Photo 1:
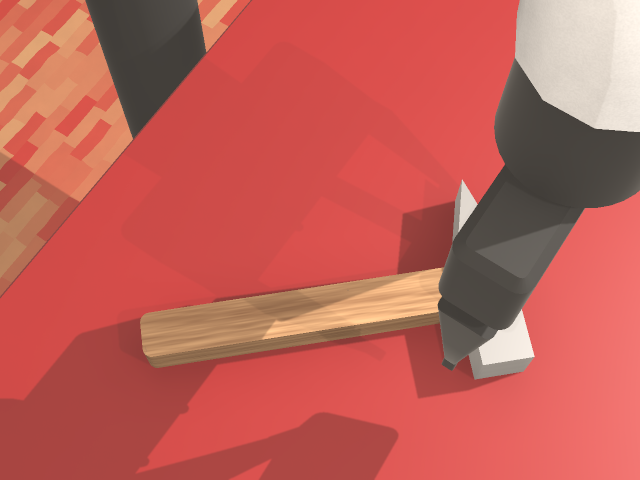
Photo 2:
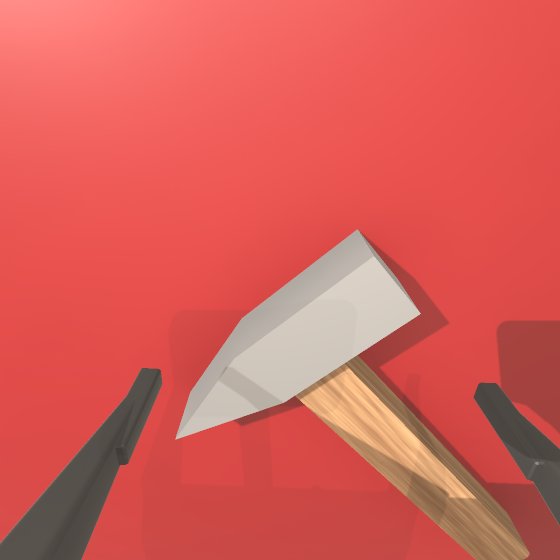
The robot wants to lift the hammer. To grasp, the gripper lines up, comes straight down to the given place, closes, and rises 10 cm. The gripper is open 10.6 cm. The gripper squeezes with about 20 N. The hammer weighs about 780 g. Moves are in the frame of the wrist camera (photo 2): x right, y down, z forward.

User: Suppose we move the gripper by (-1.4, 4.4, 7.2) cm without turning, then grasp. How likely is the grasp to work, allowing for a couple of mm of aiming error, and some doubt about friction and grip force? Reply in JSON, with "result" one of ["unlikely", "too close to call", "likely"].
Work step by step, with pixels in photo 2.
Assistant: Open fingertips: (179, 423) and (377, 431)
Their height above the table: 0.8 cm
Way in: a finger hits the hammer at (384, 459).
Answer: {"result": "unlikely"}

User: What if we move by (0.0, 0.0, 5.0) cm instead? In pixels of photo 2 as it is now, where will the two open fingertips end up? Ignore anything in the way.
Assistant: (196, 348) and (419, 358)

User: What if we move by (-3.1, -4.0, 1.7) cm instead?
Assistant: (95, 260) and (371, 273)
